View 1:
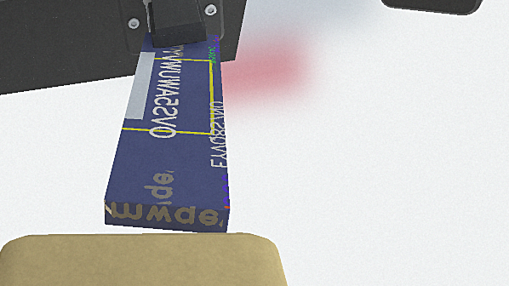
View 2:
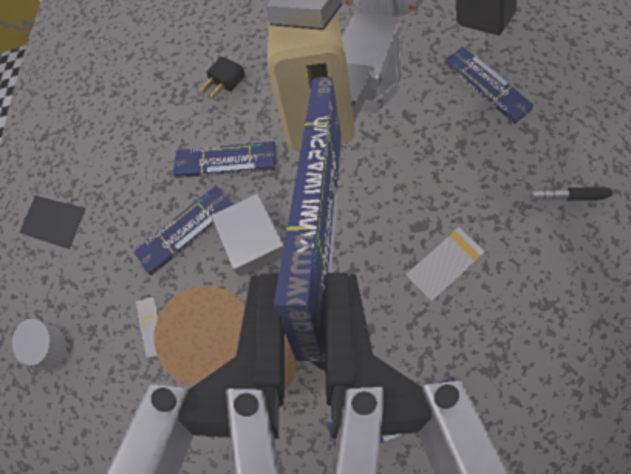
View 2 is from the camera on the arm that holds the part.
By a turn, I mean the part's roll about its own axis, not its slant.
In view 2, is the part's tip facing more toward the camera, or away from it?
Away
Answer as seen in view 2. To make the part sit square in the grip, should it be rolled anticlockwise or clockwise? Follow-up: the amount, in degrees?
Clockwise, 9.0°
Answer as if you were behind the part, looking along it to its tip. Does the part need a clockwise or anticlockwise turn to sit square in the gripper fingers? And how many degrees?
Clockwise, 9.0°
